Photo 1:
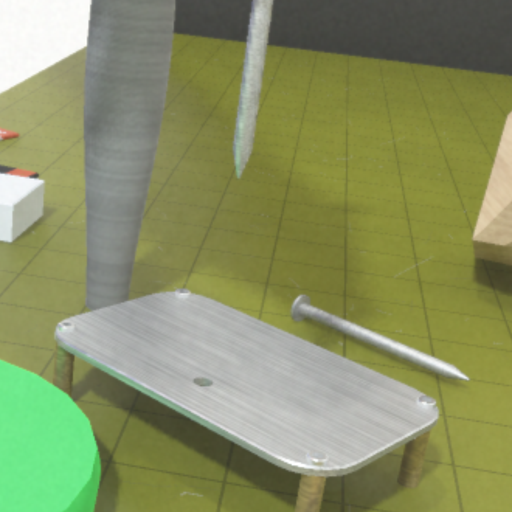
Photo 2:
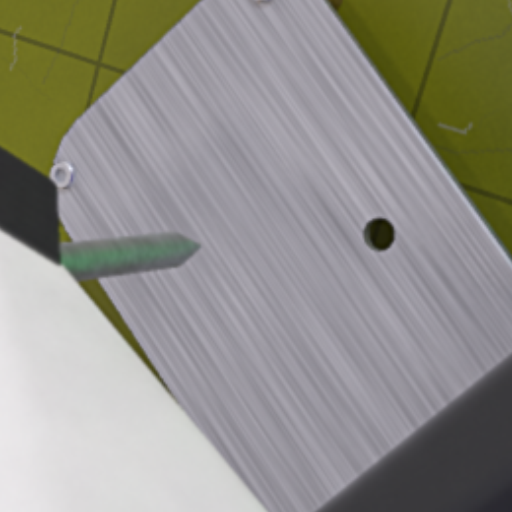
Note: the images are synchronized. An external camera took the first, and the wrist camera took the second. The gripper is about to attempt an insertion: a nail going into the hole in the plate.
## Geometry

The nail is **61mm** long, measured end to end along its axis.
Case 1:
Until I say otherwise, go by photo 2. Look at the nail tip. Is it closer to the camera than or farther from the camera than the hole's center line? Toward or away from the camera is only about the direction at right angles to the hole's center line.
farther
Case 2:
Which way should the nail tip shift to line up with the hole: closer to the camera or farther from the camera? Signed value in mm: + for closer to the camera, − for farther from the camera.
1.3
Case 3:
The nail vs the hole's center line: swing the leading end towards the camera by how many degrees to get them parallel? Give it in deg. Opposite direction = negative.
0.0
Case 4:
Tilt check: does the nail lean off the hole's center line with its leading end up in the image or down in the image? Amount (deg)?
0.0°
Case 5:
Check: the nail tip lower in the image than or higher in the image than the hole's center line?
higher
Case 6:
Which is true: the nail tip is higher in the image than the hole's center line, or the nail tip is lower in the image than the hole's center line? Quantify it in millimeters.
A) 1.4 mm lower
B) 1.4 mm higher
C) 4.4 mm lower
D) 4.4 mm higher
B
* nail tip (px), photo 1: (238, 177)
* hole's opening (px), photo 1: (203, 381)
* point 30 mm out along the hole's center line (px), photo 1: (219, 259)
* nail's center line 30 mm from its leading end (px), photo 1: (258, 31)
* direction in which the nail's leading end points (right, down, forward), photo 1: [-0.10, 0.91, 0.40]
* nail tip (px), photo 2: (199, 246)
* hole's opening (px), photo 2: (379, 234)
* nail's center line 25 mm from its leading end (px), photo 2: (80, 260)
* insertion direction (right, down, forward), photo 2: [0.56, -0.13, 0.82]
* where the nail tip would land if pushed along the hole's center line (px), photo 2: (369, 225)
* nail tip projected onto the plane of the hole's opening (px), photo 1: (210, 384)
